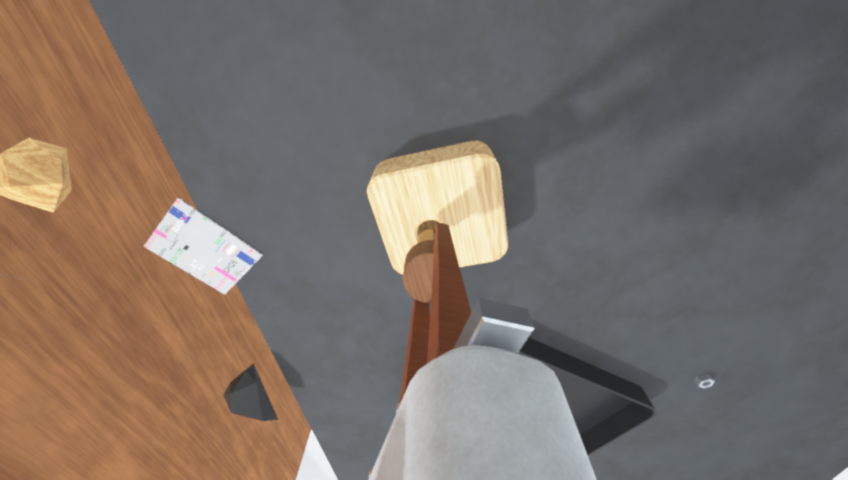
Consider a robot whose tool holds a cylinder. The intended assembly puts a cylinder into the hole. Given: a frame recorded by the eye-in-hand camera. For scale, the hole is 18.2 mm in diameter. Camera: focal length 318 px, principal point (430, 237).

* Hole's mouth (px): (431, 233)
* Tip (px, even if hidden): (429, 239)
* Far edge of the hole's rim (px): (431, 245)
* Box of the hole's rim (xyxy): [416, 221, 445, 245]
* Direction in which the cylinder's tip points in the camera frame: [-0.02, -0.36, 0.93]
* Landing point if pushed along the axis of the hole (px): (429, 229)
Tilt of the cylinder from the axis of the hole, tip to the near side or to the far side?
Far side
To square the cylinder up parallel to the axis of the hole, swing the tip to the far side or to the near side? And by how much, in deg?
11 degrees to the near side
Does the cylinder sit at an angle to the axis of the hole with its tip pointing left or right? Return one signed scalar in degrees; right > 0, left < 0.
-1
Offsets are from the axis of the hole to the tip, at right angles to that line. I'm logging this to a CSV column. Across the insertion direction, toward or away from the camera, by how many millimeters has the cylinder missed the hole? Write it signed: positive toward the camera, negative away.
3.5
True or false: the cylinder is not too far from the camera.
True
